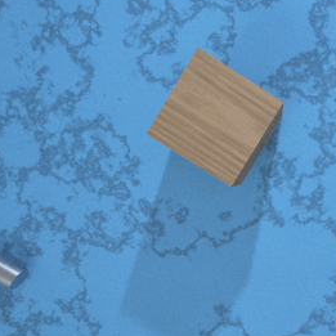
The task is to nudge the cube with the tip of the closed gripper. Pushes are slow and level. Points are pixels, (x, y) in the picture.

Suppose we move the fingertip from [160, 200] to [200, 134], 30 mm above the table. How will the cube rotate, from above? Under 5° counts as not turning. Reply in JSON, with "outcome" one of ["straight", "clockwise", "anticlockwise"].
{"outcome": "clockwise"}
